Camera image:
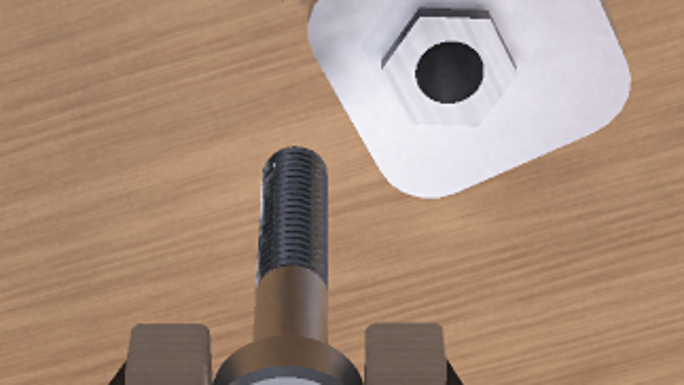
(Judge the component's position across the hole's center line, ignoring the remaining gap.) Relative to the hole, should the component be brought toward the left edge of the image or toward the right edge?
It should be brought toward the right edge.

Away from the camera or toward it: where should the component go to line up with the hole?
Toward it

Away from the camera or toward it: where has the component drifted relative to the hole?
Away from it
